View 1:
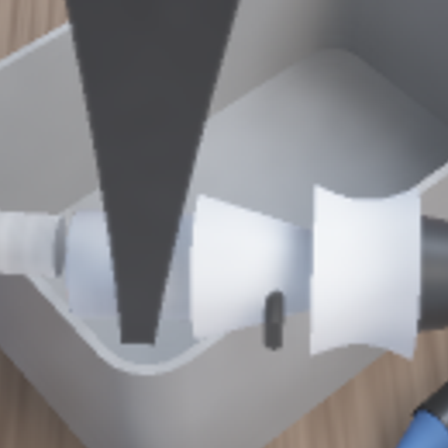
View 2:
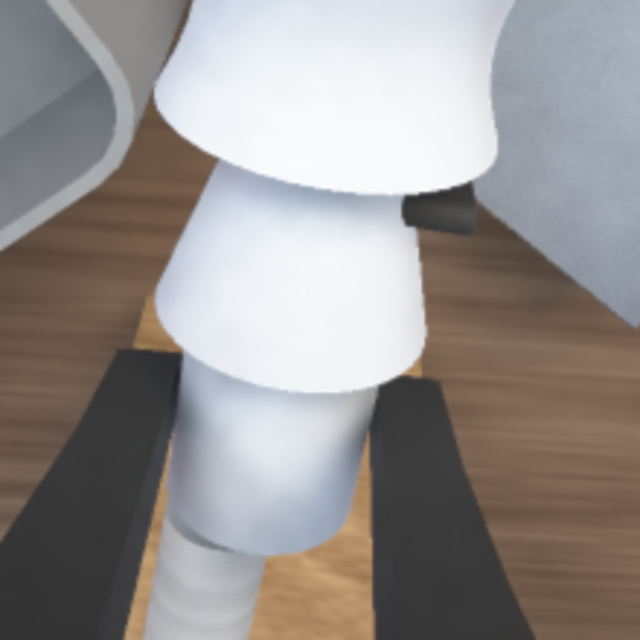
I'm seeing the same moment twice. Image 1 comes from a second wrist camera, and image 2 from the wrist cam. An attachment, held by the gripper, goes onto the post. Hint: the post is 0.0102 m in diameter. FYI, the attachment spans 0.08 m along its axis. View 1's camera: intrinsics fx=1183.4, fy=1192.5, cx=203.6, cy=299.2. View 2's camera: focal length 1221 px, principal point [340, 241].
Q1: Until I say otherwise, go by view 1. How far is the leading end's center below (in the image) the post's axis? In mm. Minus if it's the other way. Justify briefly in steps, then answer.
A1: Leading end at [76, 263], post at [60, 246]
Gap along the axis ≈ 3.2 mm
Pushed straight on, it lands at [56, 262]
Its miss has a component of 15.7 px toward the bottom of the picture
Scale that way ≈ 6.19 px/mm
Offset = 15.7 / 6.19 = 2.5 mm
So: 2.5
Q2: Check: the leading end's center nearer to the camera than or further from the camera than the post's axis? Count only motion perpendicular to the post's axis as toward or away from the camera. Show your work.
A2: View 1: leading end at [76, 263], post at [60, 246]
View 2: leading end at [259, 490], post at [220, 513]
Let g be the gap along the axis, d the offset away from view 1's camera, and s the offset downward in view 1
s ≈ 2.5 mm
In view 1 it looks 2.8 mm out along the axis: 0.98 g + 0.2 d = 2.8
In view 2 it looks 3.1 mm across the axis (right is positive): -0.61 d + 0.79 s = 3.1
Solving: g = 3.2 mm, d = -1.8 mm
So: nearer
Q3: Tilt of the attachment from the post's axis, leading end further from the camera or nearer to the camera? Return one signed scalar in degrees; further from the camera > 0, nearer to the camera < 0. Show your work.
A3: If it were straight, the attachment would be seen about 79° from end-on
It's seen about 78° from end-on
Its tail end leans 79 - 78 = 1° nearer to the camera, so its leading end points further from the camera
So: 1
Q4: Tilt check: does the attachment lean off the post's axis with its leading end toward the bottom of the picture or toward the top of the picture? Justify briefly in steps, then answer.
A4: Leading end at [76, 263]
50 mm back along its center line: [388, 273]
If it were straight, that would be at [387, 286]
The difference has a component of 13.9 px toward the top of the picture
At about 6.37 px/mm, that's 13.9 / 6.37 = 2.2 mm
Its tail end leans asin(2.2 / 50) = 3° that way, so its leading end points toward the bottom of the picture
So: down
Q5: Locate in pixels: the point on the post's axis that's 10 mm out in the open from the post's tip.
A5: [120, 251]
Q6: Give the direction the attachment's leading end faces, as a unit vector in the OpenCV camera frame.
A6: [-0.99, -0.03, 0.10]
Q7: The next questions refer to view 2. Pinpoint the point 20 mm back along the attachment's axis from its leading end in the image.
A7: [292, 309]
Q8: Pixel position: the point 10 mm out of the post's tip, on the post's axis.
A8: [237, 426]
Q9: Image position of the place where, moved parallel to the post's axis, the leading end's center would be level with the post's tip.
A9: [253, 518]
